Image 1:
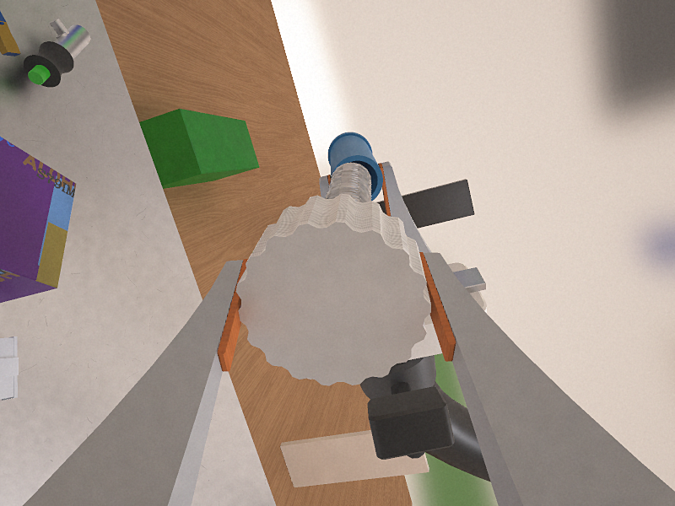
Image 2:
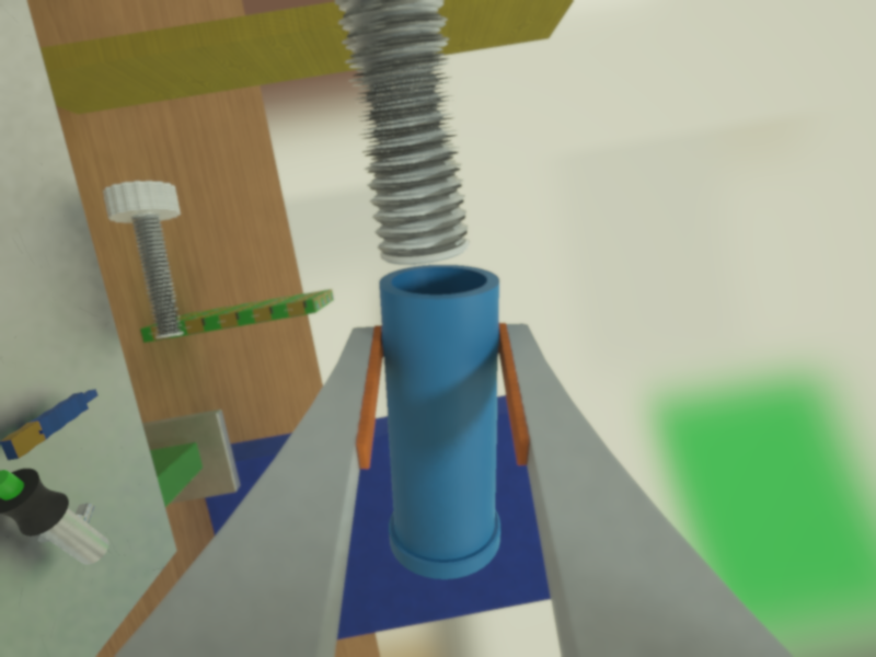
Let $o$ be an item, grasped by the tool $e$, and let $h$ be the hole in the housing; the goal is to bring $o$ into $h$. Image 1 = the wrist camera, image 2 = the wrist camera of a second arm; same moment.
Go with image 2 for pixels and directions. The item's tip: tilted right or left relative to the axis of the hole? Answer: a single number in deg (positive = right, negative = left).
5.9
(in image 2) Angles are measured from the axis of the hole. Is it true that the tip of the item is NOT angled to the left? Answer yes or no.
yes
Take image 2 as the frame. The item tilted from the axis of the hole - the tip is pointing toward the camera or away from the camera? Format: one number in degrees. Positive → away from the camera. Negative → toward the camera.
0.9
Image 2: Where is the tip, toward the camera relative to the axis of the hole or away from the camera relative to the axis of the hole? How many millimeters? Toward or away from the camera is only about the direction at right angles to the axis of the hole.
Away, 2 mm
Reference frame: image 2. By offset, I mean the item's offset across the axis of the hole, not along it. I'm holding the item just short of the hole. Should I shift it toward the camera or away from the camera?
I should shift it toward the camera.
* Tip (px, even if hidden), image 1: (351, 181)
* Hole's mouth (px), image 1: (357, 181)
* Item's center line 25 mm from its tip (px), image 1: (348, 198)
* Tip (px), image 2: (425, 252)
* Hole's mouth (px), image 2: (439, 279)
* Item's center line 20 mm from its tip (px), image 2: (411, 154)
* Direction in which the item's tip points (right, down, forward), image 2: [0.12, 0.91, 0.39]
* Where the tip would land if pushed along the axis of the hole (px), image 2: (425, 277)
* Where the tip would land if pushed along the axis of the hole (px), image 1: (350, 179)
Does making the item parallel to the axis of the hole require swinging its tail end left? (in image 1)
No
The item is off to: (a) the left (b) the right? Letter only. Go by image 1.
a
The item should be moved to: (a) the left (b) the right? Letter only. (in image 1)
b
